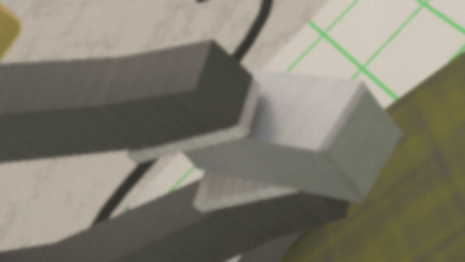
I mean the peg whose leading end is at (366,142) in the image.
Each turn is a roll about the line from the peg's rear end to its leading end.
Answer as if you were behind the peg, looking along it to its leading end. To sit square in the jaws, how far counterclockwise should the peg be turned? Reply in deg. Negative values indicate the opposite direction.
-6
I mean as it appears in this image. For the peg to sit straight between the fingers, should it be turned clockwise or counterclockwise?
counterclockwise
